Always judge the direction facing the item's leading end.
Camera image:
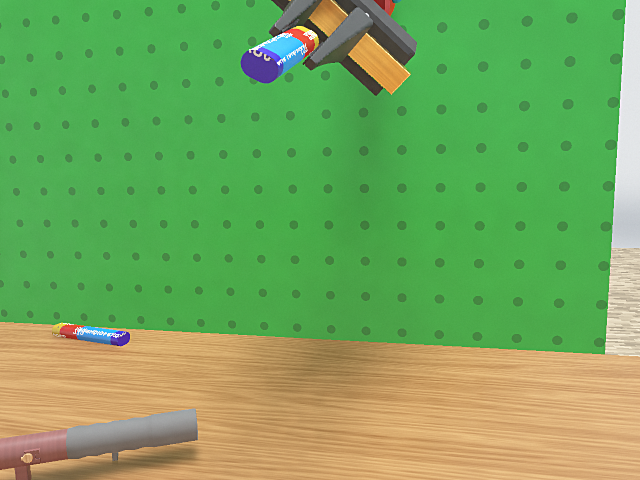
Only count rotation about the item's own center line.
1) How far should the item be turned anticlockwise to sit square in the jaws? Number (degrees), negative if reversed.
-17
